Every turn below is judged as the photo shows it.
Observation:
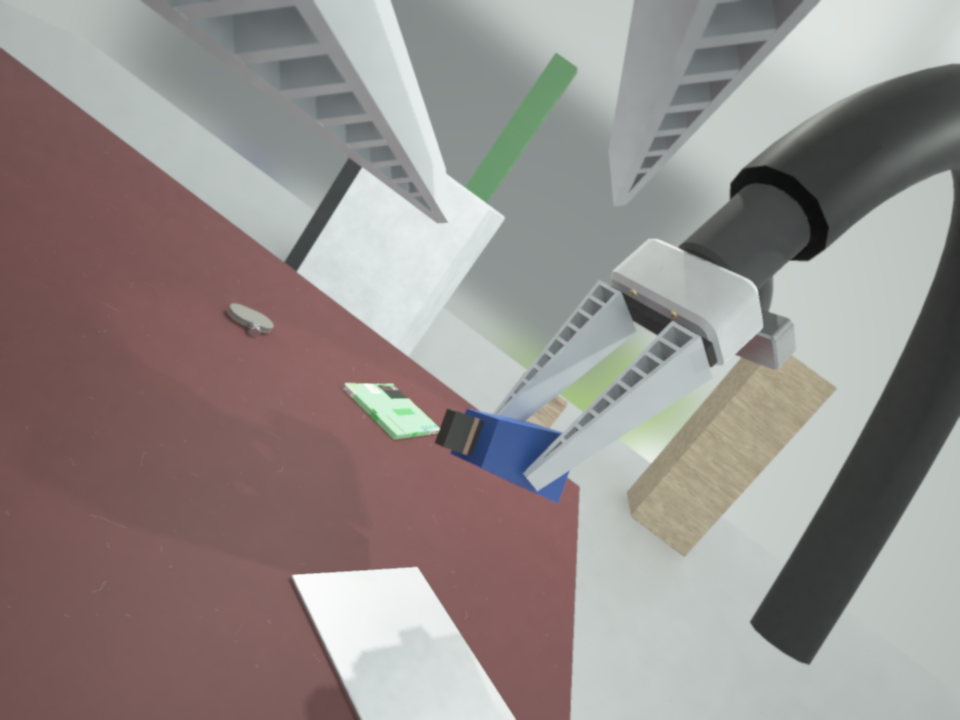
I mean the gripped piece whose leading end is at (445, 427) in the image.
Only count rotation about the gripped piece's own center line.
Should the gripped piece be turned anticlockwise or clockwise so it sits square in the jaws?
Clockwise

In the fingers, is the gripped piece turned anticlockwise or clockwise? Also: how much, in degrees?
19° anticlockwise
